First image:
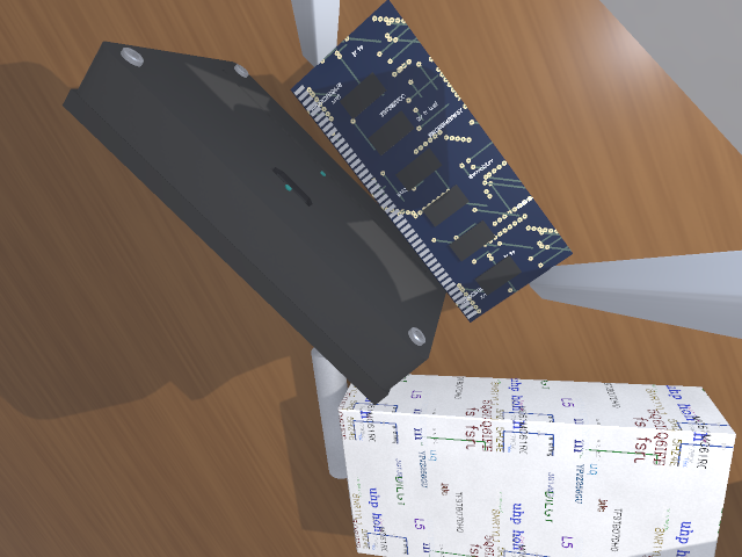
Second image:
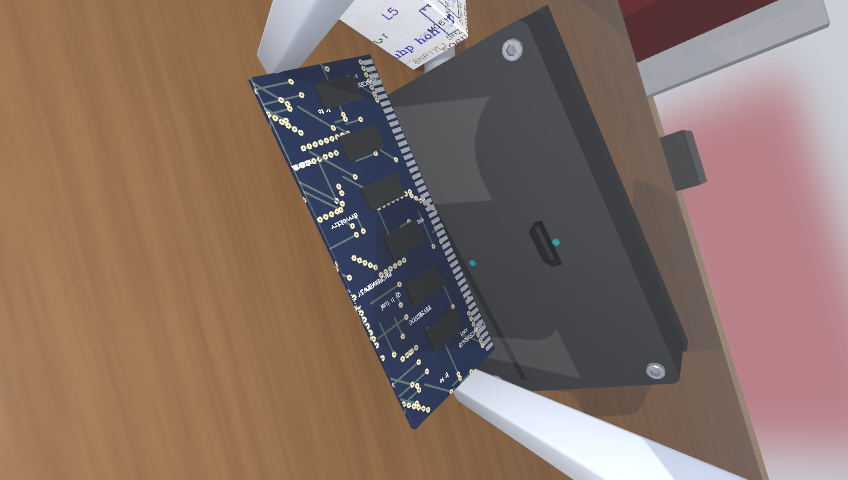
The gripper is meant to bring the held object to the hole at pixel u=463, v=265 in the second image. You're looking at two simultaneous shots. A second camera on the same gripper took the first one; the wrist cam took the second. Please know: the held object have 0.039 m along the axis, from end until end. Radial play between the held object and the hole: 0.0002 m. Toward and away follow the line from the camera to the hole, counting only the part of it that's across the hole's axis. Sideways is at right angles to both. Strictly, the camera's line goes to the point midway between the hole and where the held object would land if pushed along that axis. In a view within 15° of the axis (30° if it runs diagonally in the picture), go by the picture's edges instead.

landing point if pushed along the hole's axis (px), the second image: (443, 200)
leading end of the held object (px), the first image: (383, 210)
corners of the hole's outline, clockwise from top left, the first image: (226, 73), (229, 74), (422, 266), (421, 268)
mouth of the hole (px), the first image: (326, 172)
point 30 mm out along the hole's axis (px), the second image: (419, 320)
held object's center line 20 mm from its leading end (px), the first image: (433, 170)
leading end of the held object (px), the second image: (434, 209)
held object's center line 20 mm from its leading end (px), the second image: (388, 235)
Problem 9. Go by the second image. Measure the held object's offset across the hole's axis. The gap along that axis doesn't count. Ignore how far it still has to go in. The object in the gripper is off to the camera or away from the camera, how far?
To the camera, 14.0 mm.
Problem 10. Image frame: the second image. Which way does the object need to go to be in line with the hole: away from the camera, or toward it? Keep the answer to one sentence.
It needs to go away from the camera.
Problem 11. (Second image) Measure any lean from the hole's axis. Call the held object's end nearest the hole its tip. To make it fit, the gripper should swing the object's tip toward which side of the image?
Left
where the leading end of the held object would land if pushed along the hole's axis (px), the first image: (370, 223)
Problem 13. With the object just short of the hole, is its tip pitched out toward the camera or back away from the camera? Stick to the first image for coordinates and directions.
Out toward the camera
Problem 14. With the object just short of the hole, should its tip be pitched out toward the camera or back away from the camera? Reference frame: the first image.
Back away from the camera
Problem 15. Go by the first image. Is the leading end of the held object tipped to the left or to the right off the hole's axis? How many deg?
8 deg left
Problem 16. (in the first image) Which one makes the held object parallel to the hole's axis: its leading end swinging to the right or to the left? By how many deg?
8 deg right
